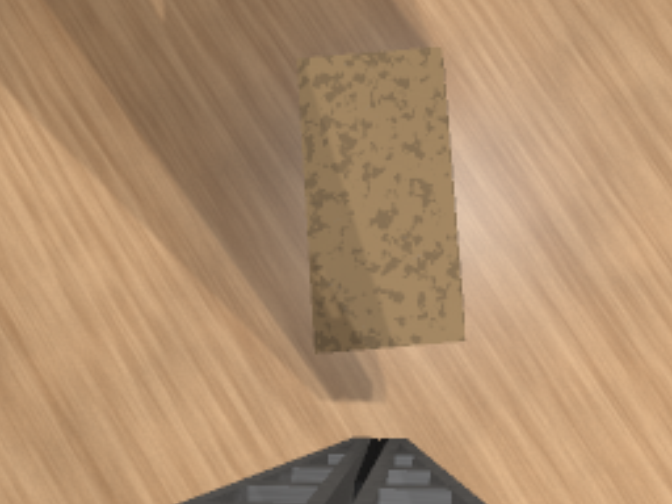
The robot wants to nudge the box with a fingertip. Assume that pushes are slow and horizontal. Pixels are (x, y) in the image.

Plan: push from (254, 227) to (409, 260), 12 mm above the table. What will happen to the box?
It slides, and turns counterclockwise by about 45° (seen from above).
